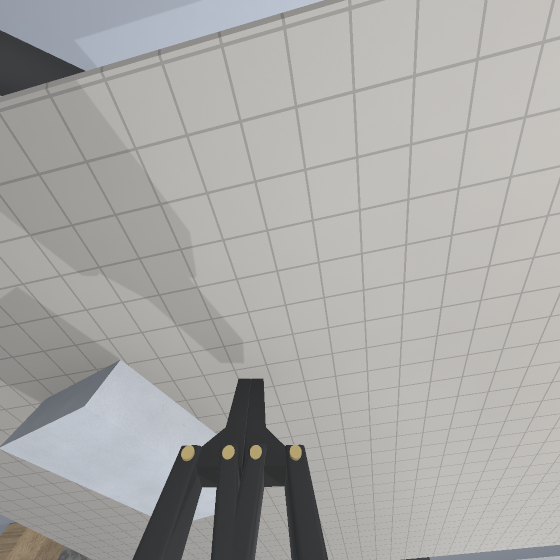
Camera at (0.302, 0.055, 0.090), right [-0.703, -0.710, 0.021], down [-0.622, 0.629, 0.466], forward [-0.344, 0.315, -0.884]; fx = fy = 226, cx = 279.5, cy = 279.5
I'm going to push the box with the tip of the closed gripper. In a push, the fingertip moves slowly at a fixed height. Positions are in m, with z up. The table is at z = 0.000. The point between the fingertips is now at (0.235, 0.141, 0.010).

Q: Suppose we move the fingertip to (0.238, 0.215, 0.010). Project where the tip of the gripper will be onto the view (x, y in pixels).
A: (169, 442)

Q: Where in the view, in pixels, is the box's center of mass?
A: (150, 455)

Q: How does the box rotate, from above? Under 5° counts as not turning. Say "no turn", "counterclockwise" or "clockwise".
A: no turn
